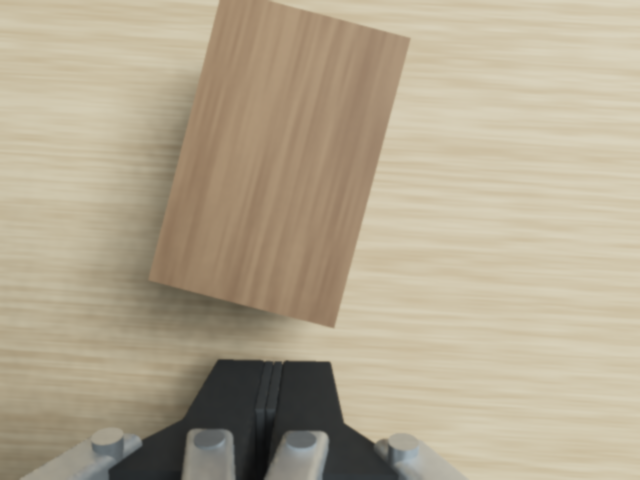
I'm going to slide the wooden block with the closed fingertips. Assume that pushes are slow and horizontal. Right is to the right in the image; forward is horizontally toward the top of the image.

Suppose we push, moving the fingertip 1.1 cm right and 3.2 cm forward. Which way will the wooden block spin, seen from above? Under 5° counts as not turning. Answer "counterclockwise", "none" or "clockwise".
counterclockwise

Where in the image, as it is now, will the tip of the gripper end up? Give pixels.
(325, 257)

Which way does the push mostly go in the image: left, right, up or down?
up

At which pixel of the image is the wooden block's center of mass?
(285, 169)

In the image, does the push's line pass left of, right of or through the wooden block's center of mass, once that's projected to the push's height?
Right of it
